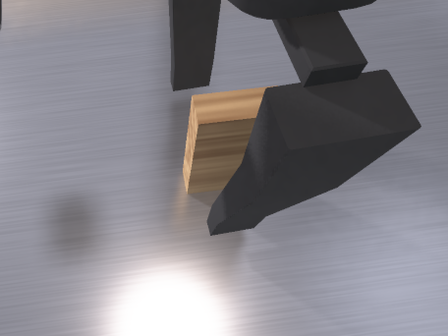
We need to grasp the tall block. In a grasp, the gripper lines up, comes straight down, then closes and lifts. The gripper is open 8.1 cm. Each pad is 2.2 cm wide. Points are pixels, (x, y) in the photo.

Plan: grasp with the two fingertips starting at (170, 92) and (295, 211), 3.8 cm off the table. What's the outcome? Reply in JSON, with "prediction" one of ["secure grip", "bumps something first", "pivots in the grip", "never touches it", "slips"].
{"prediction": "secure grip"}
